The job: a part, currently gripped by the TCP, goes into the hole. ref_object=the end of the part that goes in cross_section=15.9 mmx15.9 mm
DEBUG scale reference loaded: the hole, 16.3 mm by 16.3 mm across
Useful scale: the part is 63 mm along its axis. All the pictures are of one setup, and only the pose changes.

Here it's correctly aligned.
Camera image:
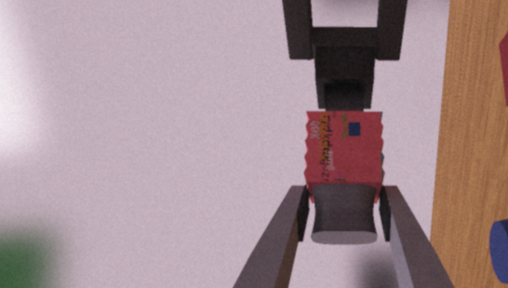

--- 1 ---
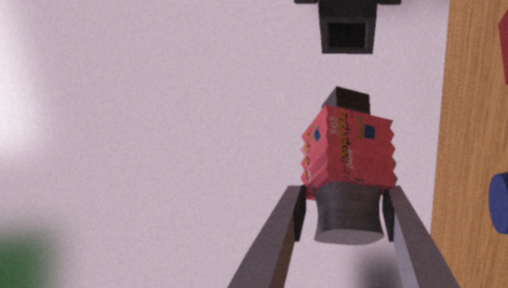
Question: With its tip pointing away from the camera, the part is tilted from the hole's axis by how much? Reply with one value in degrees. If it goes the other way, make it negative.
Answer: 1
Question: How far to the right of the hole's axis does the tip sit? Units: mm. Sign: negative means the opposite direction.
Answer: -1.1
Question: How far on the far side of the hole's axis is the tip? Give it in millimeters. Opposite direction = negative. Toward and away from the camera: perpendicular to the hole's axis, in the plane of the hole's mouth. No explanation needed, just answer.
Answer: 5.2
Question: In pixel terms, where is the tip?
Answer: (345, 99)
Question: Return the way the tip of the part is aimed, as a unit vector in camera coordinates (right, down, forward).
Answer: [-0.03, -0.92, 0.38]
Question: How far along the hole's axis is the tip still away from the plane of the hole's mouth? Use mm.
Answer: 29.4 mm

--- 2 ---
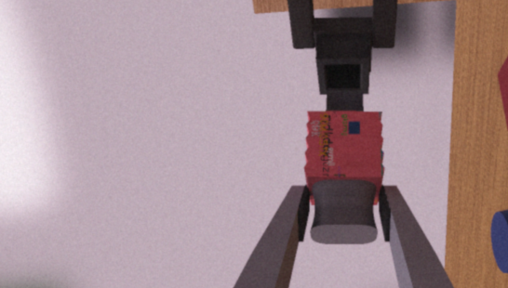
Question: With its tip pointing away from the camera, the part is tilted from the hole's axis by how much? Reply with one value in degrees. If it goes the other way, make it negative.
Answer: -1
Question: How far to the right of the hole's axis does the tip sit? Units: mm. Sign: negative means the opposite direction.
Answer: 0.7
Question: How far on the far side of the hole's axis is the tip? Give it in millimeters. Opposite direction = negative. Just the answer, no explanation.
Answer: -2.8
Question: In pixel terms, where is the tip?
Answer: (344, 103)
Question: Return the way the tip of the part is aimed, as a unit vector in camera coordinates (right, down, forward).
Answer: [0.00, -0.88, 0.47]
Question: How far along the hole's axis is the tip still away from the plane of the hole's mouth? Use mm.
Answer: 17.8 mm

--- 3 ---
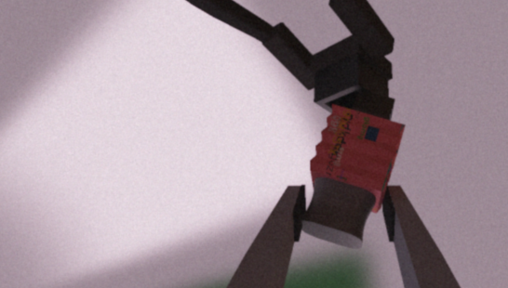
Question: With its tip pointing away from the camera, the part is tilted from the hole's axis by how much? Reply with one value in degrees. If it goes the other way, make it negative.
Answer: 2
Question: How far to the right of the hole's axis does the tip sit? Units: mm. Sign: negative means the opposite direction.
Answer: 10.8
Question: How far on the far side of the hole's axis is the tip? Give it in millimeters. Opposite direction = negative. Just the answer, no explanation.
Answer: -5.4
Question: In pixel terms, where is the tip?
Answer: (376, 103)
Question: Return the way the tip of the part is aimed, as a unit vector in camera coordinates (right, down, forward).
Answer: [0.30, -0.88, 0.38]
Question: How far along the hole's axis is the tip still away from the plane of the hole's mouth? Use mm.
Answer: 2.6 mm

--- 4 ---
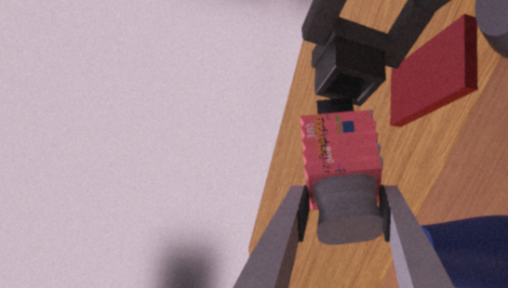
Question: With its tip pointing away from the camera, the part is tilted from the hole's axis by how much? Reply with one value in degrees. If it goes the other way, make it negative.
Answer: 13
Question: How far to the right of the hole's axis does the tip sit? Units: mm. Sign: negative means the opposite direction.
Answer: -6.6
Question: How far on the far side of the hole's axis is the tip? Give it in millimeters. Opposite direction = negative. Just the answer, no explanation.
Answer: 5.0
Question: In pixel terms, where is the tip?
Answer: (334, 110)
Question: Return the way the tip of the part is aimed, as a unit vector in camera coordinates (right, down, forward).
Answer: [-0.12, -0.82, 0.57]
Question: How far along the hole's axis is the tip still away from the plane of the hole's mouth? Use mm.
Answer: 9.0 mm
